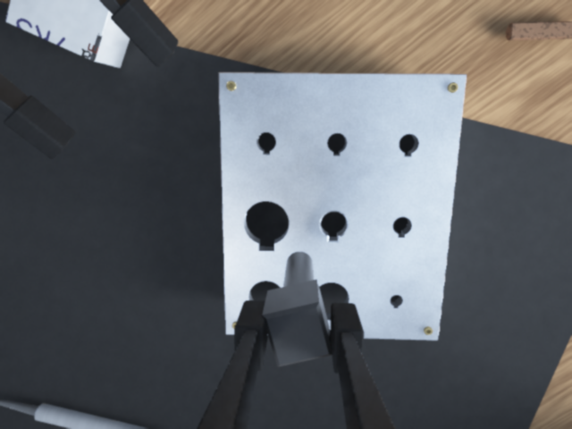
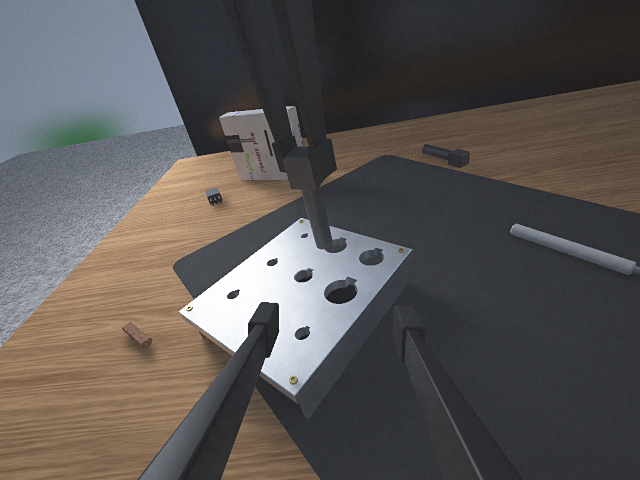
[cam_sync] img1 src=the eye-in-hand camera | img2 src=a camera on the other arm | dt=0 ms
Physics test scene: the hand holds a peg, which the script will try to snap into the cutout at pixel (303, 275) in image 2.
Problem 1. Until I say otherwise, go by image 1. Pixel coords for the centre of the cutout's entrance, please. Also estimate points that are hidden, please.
[334, 224]
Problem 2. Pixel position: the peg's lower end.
[299, 264]
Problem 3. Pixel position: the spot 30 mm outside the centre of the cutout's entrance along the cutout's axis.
[340, 244]
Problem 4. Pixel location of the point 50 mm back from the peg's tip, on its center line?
[298, 318]
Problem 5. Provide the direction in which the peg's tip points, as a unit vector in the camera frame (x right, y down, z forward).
[0.04, -0.19, 0.98]
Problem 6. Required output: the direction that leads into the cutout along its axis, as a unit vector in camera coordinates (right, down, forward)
[0.04, -0.23, 0.97]
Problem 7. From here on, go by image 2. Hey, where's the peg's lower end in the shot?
[324, 243]
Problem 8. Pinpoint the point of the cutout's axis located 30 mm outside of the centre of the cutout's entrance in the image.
[293, 239]
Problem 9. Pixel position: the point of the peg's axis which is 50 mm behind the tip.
[306, 171]
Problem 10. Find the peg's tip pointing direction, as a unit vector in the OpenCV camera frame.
[0.19, 0.79, 0.59]
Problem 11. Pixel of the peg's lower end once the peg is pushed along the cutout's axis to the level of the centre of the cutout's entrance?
[330, 273]
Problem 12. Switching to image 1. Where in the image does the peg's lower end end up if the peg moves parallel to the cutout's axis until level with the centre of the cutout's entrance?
[299, 245]
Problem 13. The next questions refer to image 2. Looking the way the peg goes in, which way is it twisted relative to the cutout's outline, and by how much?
Counterclockwise, 15°
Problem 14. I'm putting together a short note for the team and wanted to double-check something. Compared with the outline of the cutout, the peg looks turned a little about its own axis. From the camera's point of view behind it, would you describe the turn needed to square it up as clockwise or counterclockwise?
Clockwise
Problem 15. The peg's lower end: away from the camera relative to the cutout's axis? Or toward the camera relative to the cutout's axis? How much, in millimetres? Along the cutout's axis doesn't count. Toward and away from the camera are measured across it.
toward, 4.5 mm
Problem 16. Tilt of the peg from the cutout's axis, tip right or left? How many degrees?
right, 2 deg
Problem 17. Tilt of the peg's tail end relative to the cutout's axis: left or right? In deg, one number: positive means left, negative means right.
2
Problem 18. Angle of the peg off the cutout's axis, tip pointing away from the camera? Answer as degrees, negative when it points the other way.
2
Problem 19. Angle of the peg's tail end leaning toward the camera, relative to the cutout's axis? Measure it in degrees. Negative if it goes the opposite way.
2
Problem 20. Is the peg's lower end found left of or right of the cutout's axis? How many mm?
right, 17.9 mm
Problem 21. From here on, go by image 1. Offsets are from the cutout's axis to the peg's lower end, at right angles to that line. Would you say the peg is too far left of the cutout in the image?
Yes
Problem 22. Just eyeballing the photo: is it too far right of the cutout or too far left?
It's too far left.
